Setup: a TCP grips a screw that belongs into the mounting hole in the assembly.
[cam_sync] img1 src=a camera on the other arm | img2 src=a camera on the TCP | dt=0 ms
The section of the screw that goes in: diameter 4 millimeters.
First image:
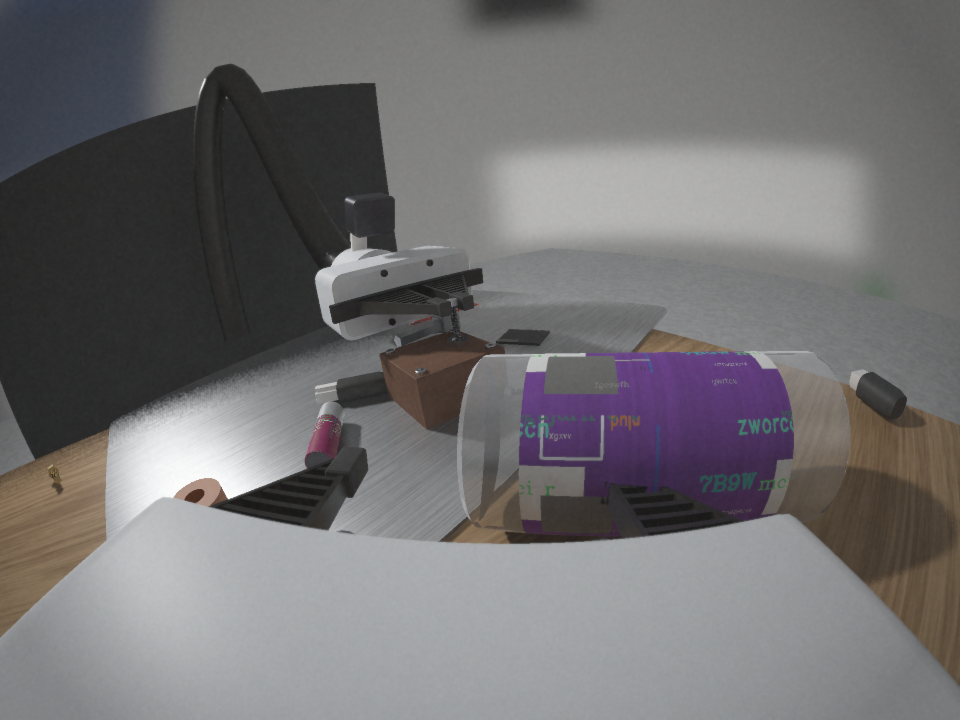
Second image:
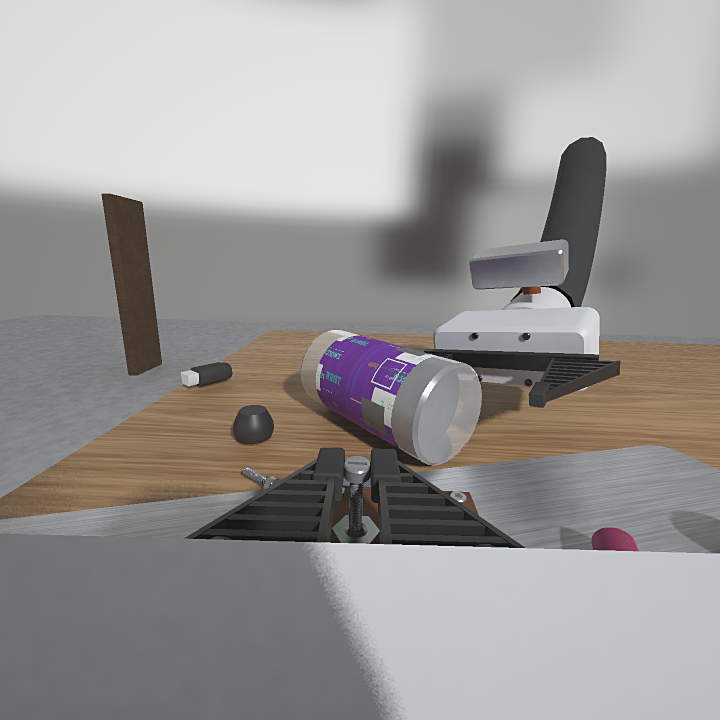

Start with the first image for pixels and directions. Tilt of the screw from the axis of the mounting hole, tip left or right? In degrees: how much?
3.3° right
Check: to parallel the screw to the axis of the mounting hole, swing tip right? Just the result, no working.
No
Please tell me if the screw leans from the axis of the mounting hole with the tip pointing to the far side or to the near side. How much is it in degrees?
4.4° to the near side
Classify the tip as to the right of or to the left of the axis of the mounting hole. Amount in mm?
0.4 mm right
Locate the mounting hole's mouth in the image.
(457, 338)
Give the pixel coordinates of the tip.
(458, 336)
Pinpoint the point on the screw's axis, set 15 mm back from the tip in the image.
(452, 311)
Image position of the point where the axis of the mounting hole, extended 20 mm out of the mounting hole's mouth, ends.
(452, 305)
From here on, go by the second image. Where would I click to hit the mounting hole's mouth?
(356, 529)
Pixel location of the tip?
(355, 525)
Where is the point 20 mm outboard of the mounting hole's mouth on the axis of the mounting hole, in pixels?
(357, 469)
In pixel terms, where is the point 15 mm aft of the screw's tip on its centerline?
(356, 484)
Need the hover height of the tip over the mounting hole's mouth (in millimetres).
1.2
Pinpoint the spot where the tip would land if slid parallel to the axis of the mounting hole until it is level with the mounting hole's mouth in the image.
(354, 529)
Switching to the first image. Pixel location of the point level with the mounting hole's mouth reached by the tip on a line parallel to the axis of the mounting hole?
(458, 338)
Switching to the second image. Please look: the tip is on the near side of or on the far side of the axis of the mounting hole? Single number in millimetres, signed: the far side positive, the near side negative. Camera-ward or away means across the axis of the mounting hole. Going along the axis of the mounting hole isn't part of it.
0.1
